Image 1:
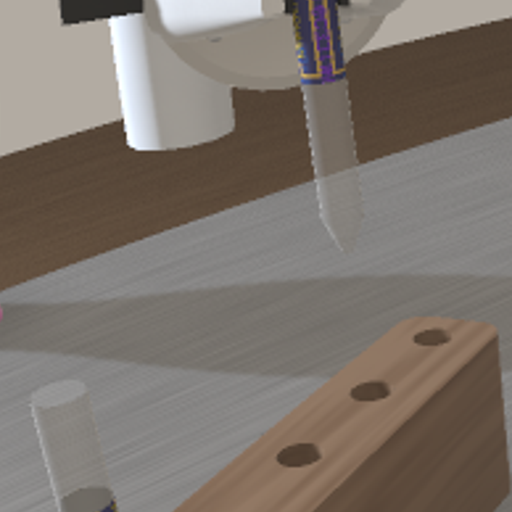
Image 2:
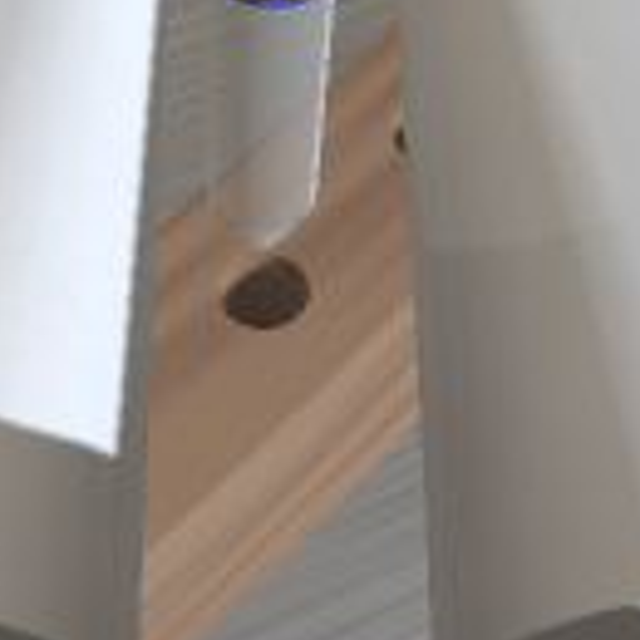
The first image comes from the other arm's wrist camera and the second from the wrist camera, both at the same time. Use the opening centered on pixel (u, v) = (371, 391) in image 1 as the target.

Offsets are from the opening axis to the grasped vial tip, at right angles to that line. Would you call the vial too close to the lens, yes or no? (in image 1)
No

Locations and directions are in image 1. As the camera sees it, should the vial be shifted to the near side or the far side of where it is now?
the near side

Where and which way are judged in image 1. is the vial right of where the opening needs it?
no

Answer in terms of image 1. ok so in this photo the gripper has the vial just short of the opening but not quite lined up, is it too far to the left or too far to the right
too far to the left
